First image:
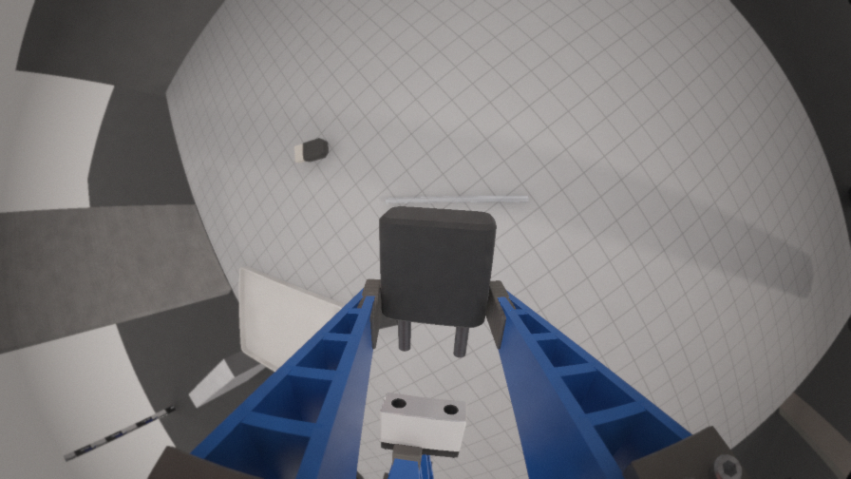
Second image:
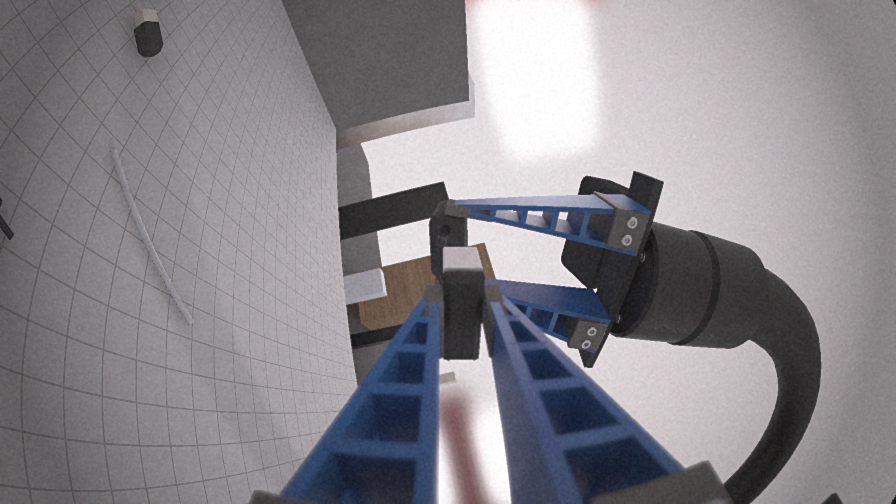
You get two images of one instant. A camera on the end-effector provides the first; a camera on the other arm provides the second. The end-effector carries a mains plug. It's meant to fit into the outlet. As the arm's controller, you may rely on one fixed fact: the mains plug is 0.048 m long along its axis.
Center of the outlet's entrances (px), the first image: [424, 406]
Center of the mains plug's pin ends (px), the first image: [431, 351]
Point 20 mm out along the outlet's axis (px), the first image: [429, 363]
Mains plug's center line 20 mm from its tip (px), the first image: [434, 302]
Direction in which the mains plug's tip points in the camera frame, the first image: [-0.02, 0.94, 0.33]
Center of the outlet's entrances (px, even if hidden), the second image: [458, 286]
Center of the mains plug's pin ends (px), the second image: [442, 263]
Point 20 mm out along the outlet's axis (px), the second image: [456, 264]
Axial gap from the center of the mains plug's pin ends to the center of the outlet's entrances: 21.1 mm
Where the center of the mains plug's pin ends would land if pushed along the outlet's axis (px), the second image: [442, 287]
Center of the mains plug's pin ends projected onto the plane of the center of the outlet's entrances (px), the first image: [427, 396]
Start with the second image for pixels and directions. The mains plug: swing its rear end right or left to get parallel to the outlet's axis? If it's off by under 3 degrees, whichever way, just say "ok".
Left
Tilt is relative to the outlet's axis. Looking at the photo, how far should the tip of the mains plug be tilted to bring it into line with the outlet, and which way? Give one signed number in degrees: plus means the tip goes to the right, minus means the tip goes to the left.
7°
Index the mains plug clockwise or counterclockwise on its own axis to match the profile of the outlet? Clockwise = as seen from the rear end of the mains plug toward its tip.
Counterclockwise
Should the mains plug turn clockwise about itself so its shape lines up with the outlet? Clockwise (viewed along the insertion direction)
No
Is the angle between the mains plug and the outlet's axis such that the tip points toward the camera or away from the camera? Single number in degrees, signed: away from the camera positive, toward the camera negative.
1
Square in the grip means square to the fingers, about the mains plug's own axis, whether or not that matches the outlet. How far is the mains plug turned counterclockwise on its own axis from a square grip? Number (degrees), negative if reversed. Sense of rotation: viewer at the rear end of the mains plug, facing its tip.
-10
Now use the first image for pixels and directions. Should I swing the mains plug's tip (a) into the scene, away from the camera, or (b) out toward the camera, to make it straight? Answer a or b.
b
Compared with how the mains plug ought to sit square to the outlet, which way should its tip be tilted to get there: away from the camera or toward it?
Toward it
